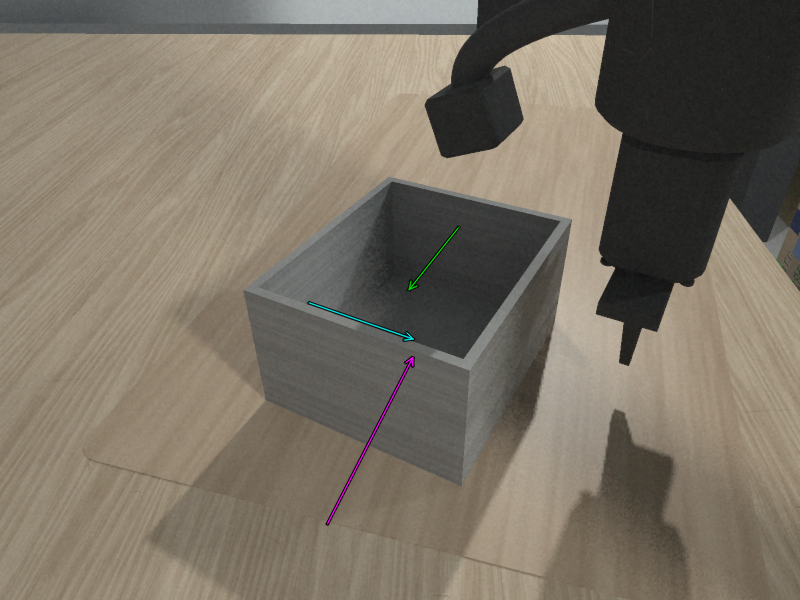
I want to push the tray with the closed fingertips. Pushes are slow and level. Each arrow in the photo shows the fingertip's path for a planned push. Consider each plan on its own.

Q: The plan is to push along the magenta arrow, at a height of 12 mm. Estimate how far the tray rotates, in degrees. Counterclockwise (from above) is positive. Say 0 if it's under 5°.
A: 0

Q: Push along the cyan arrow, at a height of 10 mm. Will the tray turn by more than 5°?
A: No.
